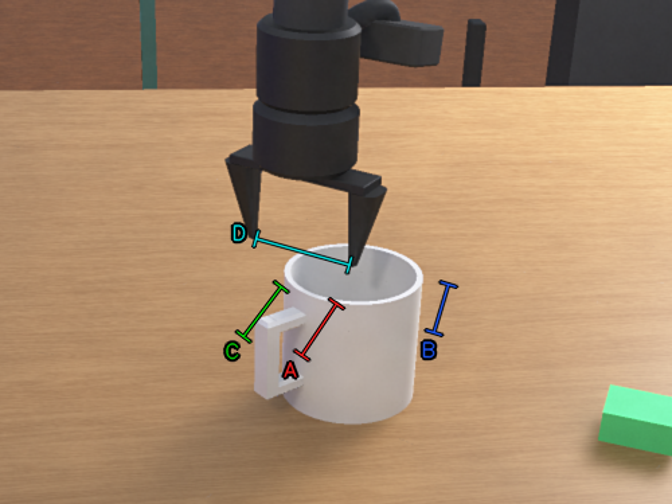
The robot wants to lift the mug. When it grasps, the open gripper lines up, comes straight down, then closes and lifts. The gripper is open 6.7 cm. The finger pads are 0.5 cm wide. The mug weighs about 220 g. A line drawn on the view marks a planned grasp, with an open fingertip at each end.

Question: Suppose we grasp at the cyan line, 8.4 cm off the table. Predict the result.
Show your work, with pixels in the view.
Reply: Open fingertips: [256, 238] and [349, 264]
Way in: clear.
Between the pads: nothing. They close 0.3 cm short of it.
Answer: The fingers miss it, and close on air.
